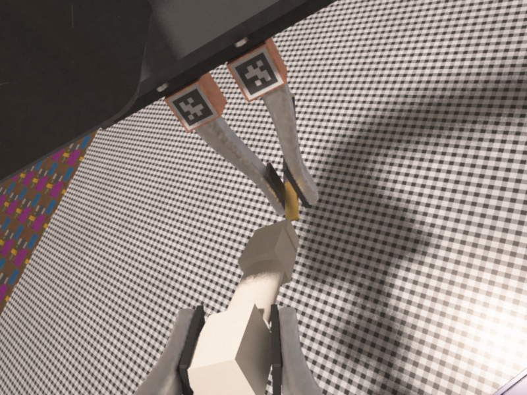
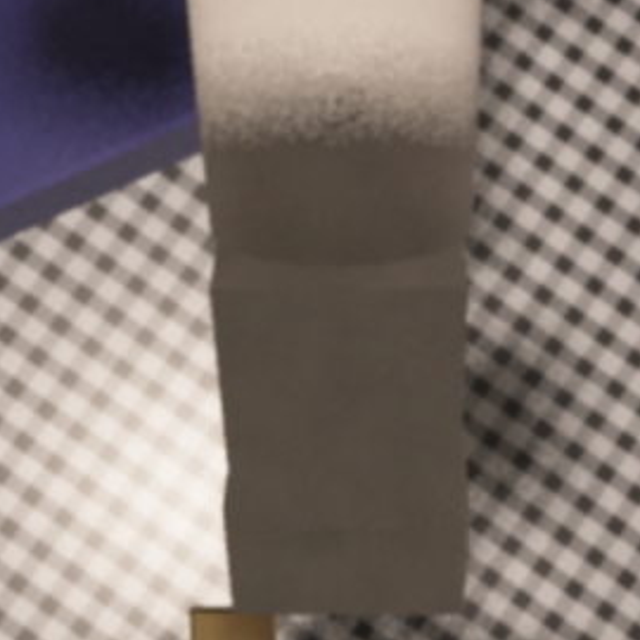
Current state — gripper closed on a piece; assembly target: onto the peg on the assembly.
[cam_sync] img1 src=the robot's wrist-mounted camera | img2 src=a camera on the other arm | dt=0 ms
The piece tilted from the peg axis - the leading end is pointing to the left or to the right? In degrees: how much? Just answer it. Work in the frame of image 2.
2 degrees right
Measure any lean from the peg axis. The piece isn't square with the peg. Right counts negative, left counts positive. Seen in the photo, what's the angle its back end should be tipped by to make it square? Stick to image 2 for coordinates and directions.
-2°
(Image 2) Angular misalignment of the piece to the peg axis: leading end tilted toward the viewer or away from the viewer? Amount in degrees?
21 degrees away
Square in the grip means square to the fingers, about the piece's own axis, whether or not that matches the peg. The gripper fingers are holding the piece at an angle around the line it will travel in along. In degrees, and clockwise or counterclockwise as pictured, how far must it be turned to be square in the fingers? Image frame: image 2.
25 degrees, clockwise
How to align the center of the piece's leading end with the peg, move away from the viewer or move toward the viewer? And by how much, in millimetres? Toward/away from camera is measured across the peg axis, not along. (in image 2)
2 mm toward
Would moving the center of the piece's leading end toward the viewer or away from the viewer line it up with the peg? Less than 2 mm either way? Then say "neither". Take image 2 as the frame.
toward
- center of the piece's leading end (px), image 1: [277, 235]
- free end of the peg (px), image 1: [292, 220]
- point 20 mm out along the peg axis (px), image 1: [293, 255]
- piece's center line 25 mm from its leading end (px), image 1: [266, 264]
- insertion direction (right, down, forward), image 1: [0.04, -0.65, 0.76]
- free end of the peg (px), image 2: [232, 609]
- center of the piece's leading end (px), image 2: [349, 557]
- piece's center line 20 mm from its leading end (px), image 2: [343, 355]
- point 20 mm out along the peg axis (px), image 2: [225, 359]
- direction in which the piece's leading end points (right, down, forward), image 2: [0.01, 0.80, 0.60]
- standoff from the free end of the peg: 3 mm
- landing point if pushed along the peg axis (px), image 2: [349, 592]
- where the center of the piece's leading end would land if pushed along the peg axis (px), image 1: [277, 230]
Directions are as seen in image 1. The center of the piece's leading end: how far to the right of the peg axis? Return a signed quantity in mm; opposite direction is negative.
-7
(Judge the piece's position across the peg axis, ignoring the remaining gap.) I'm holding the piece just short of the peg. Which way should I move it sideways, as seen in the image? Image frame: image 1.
Right.
